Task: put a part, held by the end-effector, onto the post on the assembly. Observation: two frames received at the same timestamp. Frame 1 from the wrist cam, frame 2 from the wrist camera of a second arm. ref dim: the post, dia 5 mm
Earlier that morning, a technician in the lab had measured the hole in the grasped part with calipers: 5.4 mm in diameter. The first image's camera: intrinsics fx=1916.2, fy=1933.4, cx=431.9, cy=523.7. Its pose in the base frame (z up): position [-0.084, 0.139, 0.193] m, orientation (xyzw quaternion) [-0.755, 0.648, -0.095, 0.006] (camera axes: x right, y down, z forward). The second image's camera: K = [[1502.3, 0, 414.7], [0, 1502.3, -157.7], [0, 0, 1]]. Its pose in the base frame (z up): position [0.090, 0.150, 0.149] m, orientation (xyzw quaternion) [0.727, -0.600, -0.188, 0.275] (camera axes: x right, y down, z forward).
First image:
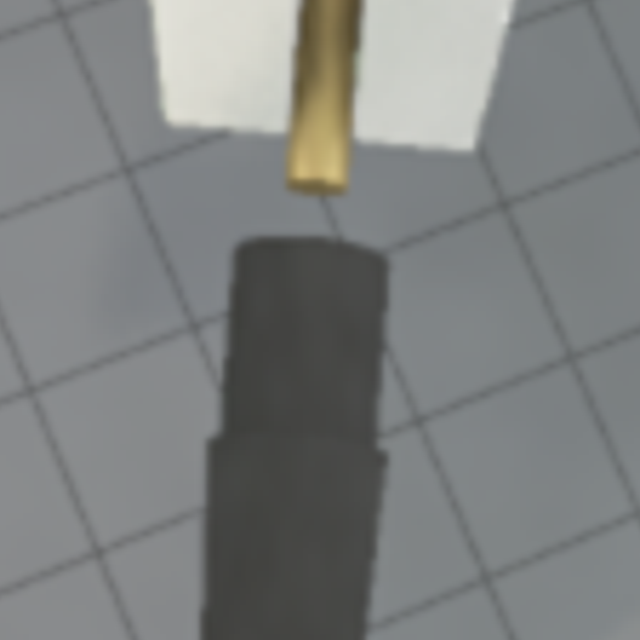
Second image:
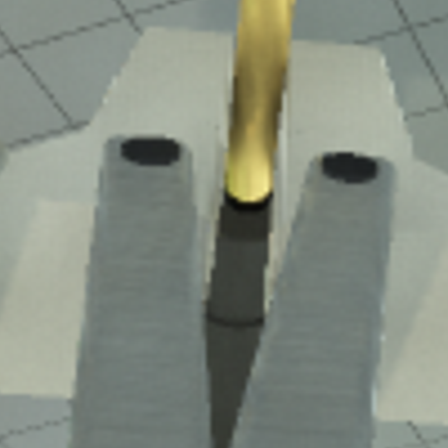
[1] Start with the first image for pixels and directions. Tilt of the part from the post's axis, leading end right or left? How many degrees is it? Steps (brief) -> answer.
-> Leading end at (311, 254)
30 mm back along its center line: (283, 635)
If it were straight, that would be at (282, 635)
The difference has a component of 1.4 px right
At about 12.89 px/mm, that's 1.4 / 12.89 = 0.1 mm
Its back end leans asin(0.1 / 30) = 0° that way
Answer: 0°

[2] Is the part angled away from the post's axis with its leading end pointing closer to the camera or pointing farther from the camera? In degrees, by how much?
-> 0°

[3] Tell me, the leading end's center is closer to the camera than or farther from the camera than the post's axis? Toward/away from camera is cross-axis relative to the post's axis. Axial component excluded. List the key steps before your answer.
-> The first image: leading end at (311, 254), post at (316, 188)
The second image: leading end at (248, 192), post at (248, 181)
Let g be the gap along the axis, d the offset away from the first image's camera, and s the offset to the right in the first image
s ≈ 0.1 mm
In the first image it looks 5.2 mm out along the axis: 0.96 g + 0.27 d = 5.2
In the second image it looks 1.2 mm out along the axis: 0.6 g - 0.8 d = 1.2
Solving: g = 4.8 mm, d = 2.1 mm
Answer: Farther
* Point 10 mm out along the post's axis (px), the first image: (306, 313)
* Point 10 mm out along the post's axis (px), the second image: (242, 236)
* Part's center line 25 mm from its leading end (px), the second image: (235, 317)
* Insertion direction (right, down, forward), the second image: [0.13, -0.75, -0.64]
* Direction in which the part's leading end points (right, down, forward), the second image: [0.13, -0.75, -0.65]
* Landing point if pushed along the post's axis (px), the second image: (251, 165)
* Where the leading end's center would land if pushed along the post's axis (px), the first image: (316, 195)

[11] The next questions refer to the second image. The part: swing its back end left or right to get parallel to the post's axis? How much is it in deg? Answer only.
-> 0°
